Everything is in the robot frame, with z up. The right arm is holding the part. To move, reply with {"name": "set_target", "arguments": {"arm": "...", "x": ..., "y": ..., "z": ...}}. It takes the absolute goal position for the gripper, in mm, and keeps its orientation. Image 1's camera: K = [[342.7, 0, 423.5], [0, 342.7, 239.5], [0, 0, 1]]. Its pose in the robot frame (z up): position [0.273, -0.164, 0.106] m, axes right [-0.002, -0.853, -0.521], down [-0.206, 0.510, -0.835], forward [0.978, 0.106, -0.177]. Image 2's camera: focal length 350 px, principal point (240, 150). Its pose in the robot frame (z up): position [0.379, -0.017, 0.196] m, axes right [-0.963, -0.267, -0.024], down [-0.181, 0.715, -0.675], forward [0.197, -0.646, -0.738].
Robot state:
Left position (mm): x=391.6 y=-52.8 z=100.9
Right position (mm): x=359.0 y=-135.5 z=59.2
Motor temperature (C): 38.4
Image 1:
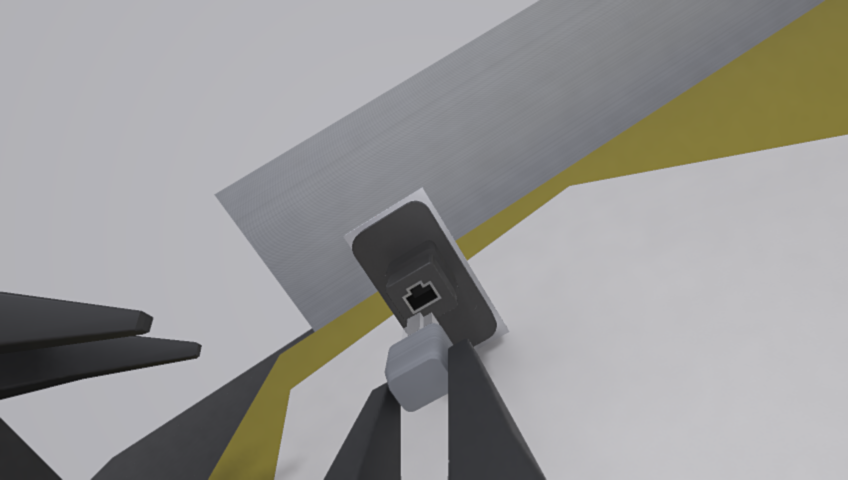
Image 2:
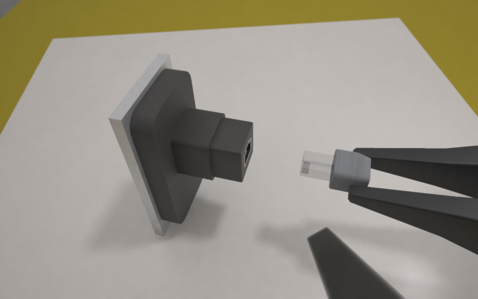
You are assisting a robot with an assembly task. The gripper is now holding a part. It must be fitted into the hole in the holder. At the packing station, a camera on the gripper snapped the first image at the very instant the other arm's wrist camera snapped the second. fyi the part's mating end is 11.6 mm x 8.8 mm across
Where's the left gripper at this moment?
x=391.6 y=-52.8 z=100.9
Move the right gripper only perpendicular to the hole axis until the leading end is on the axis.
{"name": "set_target", "arguments": {"arm": "right", "x": 359.0, "y": -135.3, "z": 59.4}}
